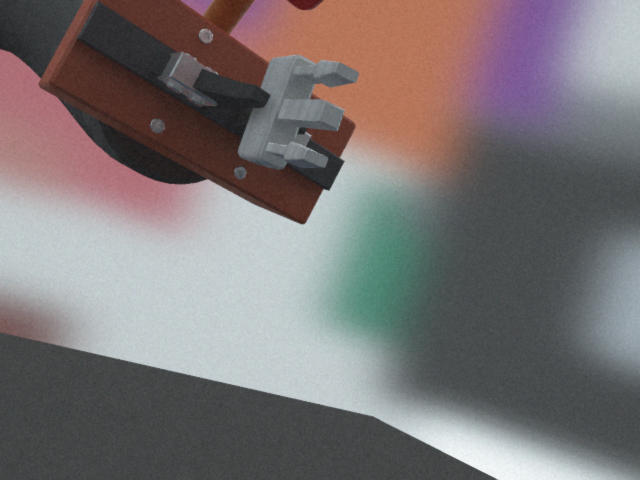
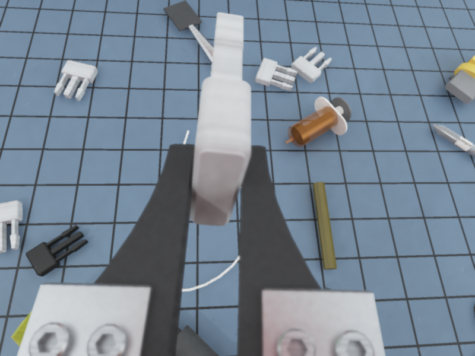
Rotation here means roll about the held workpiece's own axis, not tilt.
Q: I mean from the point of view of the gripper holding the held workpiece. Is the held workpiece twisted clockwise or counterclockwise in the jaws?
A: Clockwise
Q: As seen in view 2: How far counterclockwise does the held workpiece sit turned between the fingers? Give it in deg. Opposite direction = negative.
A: -9
